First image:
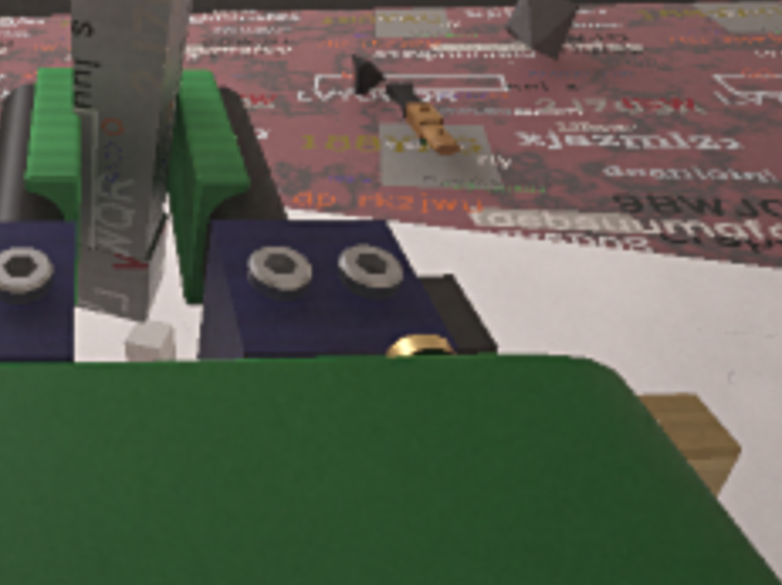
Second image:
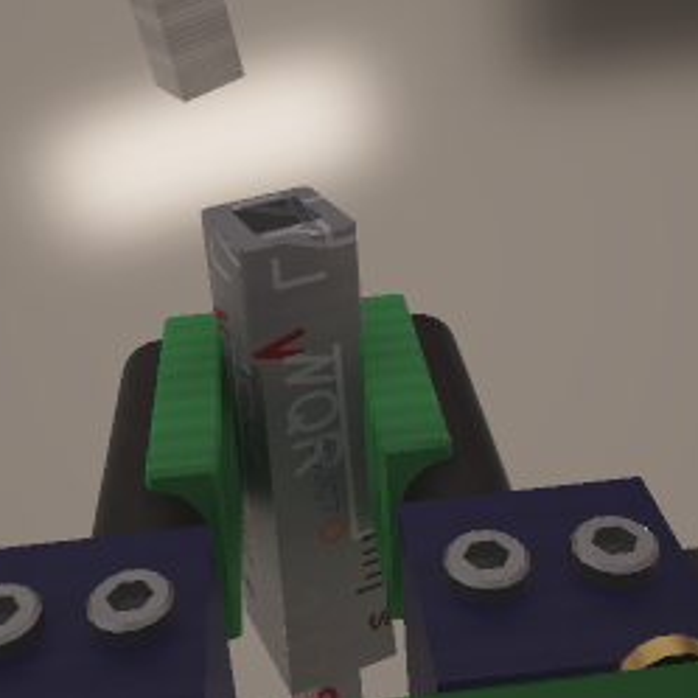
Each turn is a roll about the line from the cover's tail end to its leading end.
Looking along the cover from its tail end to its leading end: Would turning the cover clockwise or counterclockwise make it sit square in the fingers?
Counterclockwise

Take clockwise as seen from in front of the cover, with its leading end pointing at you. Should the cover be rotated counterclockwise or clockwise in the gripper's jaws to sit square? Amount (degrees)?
Clockwise, 19°
